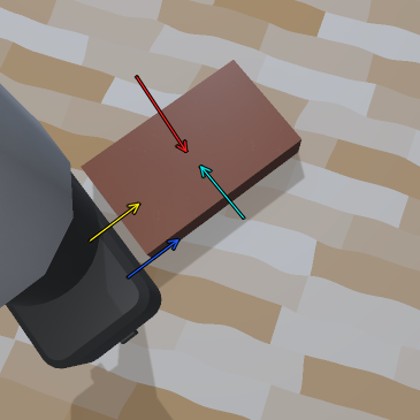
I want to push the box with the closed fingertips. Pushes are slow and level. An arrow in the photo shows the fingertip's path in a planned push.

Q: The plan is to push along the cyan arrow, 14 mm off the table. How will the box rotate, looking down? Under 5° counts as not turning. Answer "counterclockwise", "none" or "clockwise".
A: none

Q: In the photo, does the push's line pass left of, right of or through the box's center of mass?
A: Through it

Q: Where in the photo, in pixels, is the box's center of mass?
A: (194, 159)

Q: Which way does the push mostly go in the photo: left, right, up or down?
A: up

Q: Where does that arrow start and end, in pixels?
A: From (243, 217) to (201, 166)
